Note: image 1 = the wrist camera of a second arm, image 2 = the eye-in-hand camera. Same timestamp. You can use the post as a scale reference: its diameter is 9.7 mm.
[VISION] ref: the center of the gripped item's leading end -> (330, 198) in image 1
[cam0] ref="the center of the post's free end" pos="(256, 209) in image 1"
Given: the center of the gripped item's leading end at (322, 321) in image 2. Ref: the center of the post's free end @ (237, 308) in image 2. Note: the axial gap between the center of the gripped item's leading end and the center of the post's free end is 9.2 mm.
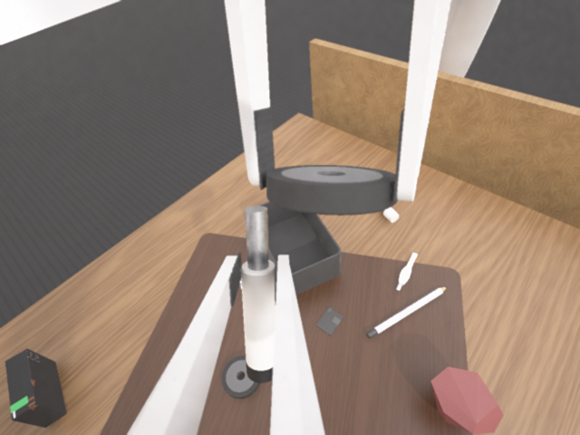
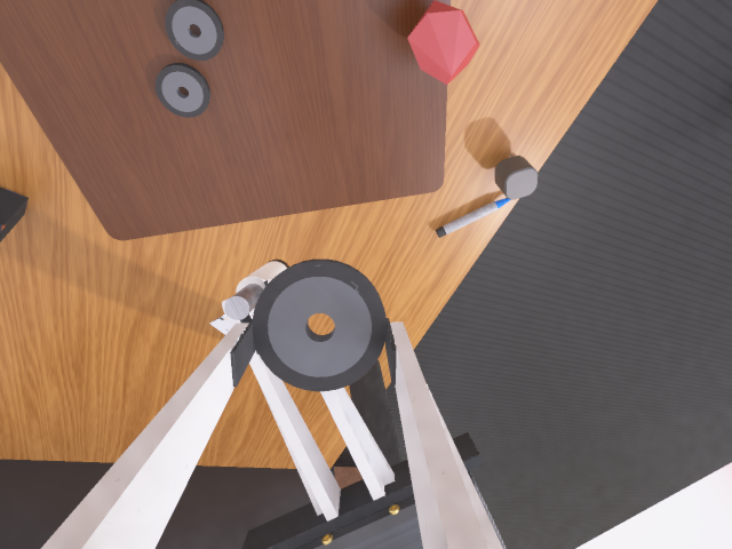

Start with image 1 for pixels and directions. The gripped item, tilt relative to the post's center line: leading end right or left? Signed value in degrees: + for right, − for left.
-1
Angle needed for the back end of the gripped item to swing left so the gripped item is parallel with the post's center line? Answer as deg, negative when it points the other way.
+1
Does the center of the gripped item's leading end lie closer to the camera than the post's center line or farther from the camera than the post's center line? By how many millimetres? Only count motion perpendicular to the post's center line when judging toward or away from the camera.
Closer, 17 mm
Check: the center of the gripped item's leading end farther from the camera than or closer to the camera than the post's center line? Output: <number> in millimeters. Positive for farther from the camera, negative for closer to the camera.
-17
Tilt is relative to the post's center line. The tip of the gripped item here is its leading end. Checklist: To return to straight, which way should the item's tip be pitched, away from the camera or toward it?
The tip should be pitched 2° away from the camera.
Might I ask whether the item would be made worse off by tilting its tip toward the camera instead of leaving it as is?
Yes
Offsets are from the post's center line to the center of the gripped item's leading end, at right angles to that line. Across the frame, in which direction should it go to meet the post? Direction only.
left
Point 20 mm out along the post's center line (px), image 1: (254, 162)
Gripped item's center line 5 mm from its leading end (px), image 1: (330, 185)
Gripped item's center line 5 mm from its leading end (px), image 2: (321, 324)
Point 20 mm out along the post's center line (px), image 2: (221, 322)
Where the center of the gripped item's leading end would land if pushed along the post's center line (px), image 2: (323, 315)
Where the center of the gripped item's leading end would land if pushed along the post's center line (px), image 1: (329, 221)
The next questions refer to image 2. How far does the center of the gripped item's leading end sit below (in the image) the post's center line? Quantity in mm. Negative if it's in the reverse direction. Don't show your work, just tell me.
+3
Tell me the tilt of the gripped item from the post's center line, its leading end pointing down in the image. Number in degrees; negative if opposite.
+2
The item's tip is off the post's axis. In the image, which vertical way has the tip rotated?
Down
